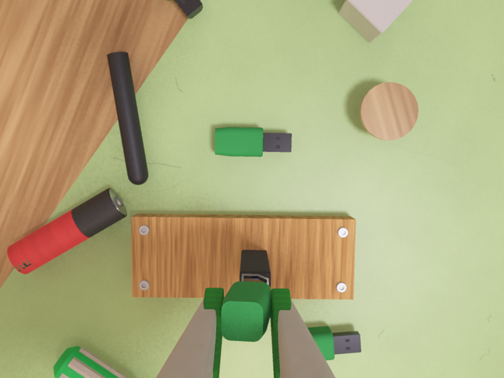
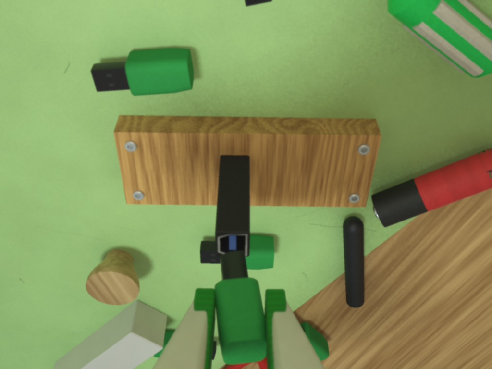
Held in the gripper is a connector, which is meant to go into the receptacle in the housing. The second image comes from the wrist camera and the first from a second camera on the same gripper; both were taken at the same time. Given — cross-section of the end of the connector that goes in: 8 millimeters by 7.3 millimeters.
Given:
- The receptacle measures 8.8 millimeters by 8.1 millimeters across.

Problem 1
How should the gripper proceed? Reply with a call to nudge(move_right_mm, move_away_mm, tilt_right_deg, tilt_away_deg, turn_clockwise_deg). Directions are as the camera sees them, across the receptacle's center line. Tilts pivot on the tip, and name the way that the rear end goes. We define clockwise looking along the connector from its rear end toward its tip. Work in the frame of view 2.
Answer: nudge(0.0, -0.7, -7, 0, 0)
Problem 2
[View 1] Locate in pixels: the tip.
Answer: (255, 290)
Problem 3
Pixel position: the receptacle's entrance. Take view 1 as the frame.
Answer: (255, 288)
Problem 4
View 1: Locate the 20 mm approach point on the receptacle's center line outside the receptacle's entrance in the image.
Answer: (255, 306)
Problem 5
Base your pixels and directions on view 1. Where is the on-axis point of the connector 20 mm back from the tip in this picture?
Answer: (247, 308)
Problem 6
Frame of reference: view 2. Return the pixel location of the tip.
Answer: (232, 259)
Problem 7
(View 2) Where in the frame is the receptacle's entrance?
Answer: (232, 244)
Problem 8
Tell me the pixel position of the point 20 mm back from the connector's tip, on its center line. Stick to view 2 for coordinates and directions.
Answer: (239, 313)
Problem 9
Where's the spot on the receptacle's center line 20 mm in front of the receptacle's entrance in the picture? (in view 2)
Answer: (231, 296)
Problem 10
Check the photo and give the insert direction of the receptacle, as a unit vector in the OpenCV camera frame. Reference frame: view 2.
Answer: [0.00, -0.65, 0.76]
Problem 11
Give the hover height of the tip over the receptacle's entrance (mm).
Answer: 5.4
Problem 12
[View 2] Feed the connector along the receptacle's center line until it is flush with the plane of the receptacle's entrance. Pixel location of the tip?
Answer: (232, 246)
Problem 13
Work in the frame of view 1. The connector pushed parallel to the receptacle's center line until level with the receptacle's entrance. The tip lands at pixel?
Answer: (255, 286)
